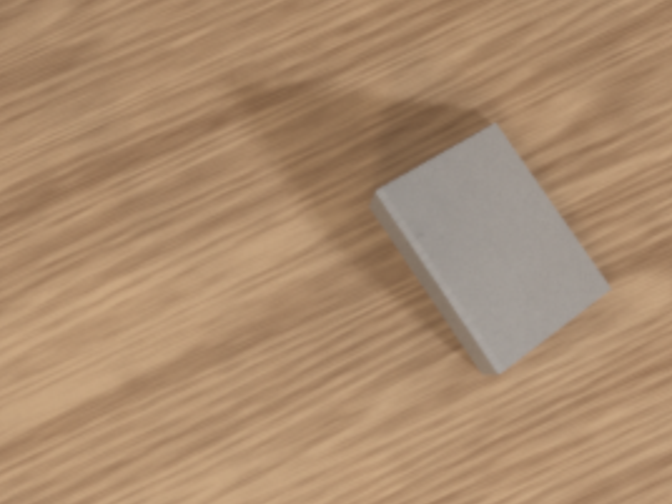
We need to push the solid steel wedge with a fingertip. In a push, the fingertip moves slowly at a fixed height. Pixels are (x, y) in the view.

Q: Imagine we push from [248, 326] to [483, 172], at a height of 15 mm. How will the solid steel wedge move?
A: It slides, and turns clockwise by about 50° (seen from above).
